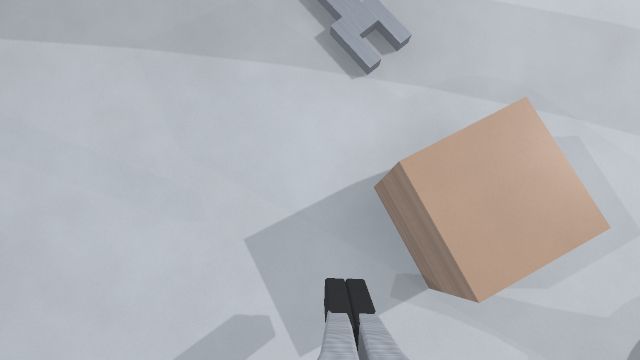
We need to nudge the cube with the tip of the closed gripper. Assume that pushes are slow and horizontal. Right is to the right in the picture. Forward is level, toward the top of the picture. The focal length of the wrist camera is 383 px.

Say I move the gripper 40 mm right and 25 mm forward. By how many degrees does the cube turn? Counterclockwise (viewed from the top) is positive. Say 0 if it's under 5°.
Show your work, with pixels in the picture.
The push goes from (344, 292) to (442, 226).
In the picture, it goes mostly right.
The center of mass is at (471, 204). Projected to the push's height, it's at (477, 202).
The push's line passes through the center of mass.
Pushing right, through the center of mass, slides it with almost no turn.
Answer: 0

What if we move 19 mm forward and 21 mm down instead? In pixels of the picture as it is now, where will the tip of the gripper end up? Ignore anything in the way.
(339, 243)
